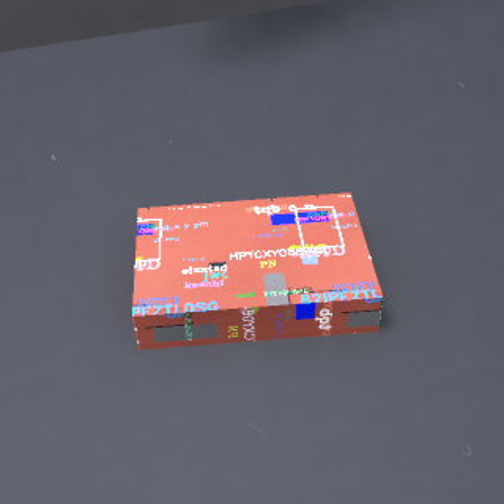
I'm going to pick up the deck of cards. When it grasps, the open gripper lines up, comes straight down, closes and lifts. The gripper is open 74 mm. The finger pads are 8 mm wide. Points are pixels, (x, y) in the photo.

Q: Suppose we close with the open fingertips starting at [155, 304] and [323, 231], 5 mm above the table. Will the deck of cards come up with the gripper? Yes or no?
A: No
